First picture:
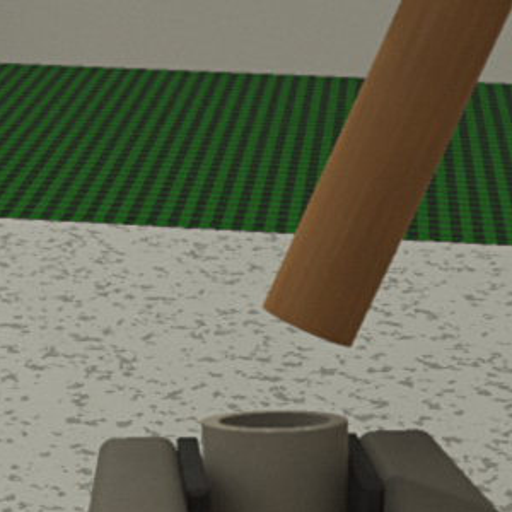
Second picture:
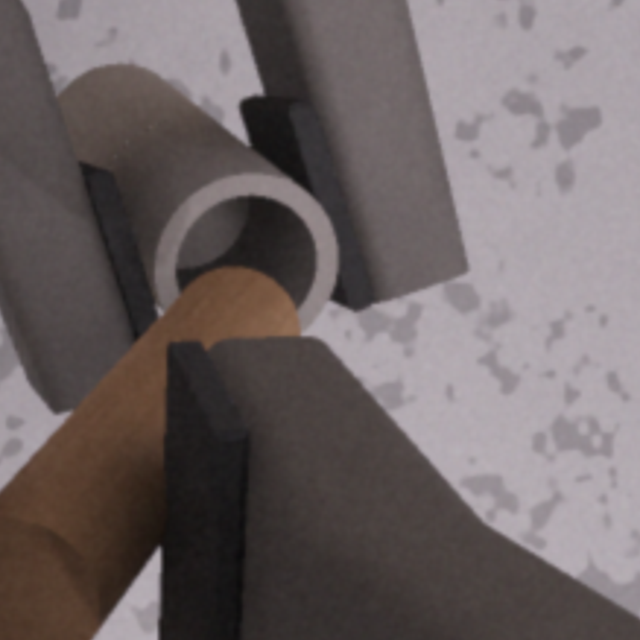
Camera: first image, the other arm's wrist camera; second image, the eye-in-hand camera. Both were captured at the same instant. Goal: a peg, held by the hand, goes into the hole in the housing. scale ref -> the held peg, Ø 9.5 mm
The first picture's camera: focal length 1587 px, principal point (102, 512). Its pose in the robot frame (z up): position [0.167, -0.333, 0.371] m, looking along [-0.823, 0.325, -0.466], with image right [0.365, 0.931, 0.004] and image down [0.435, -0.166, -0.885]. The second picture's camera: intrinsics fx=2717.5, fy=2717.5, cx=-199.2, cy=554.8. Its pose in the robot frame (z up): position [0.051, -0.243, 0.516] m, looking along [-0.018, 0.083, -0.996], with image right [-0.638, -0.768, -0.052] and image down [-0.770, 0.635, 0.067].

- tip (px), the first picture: (306, 326)
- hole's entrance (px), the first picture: (274, 420)
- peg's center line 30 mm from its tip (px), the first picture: (445, 28)
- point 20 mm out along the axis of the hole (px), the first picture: (273, 210)
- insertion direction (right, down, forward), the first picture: [0.03, 0.98, 0.20]
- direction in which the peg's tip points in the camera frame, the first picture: [-0.39, 0.88, 0.27]
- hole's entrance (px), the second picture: (246, 265)
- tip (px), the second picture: (235, 330)
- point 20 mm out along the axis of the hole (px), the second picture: (310, 328)
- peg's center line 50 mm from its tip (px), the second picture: (43, 565)
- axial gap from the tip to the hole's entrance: 9 mm
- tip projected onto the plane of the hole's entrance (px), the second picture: (210, 302)
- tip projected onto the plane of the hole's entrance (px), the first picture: (306, 416)
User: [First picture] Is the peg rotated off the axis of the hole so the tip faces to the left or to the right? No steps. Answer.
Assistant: left
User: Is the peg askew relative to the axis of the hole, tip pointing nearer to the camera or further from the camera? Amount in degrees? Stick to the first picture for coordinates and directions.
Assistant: further, 3°
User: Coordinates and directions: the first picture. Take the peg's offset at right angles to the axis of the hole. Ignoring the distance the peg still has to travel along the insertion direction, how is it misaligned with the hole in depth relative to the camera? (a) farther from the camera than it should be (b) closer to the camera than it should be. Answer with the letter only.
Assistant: a
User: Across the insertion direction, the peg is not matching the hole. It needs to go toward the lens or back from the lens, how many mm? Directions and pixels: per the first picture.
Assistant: Toward the lens, 2 mm.
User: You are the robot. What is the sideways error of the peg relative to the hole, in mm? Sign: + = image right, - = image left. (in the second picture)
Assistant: -3 mm
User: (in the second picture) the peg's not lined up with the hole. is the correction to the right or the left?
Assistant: to the right
